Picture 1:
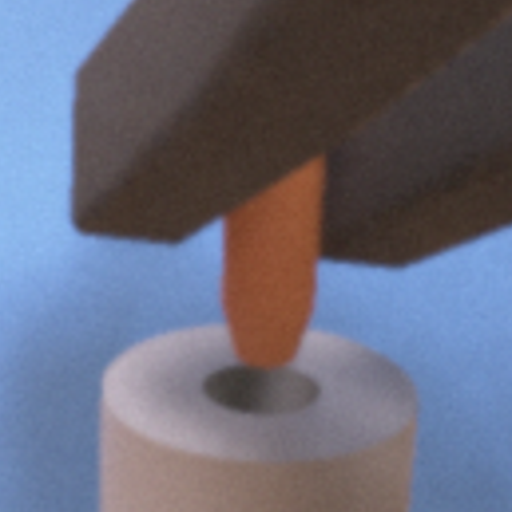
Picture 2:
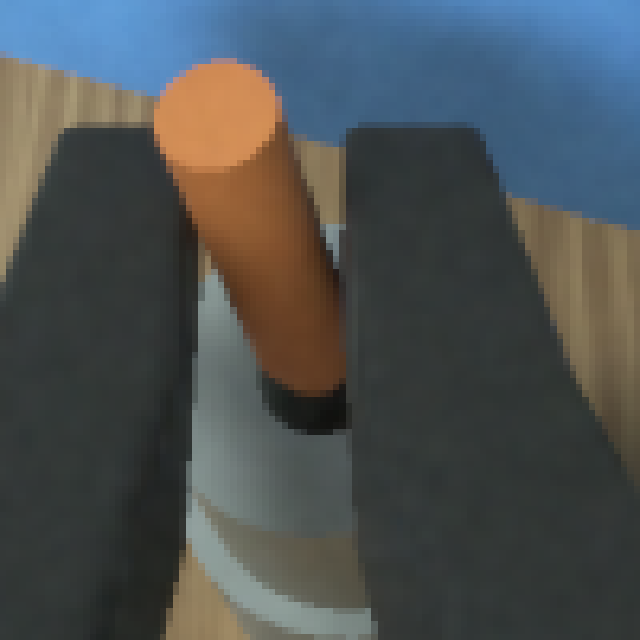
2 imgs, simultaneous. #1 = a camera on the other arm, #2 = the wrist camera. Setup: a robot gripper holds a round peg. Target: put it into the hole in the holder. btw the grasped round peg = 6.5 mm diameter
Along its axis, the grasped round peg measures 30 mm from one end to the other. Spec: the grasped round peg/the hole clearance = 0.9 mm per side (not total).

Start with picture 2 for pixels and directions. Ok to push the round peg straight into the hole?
Yes. It's lined up and straight, so push it straight in.

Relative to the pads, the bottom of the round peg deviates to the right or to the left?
right

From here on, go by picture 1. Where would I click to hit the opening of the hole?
[261, 388]

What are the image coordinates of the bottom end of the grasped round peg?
[265, 354]

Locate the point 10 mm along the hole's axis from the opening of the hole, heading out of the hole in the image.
[267, 256]

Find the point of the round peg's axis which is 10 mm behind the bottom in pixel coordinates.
[272, 219]

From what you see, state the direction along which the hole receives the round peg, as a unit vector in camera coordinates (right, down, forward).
[-0.07, 0.88, 0.47]

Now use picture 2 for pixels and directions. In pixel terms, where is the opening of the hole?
[323, 375]

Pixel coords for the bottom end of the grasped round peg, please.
[315, 364]

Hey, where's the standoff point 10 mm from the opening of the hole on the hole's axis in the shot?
[295, 305]

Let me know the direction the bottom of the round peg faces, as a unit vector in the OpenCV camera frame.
[0.19, 0.52, 0.83]

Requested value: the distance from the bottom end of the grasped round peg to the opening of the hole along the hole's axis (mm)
3 mm

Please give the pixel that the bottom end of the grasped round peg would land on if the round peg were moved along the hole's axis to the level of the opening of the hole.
[323, 383]

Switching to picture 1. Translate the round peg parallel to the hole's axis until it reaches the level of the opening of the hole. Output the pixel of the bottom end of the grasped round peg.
[263, 392]
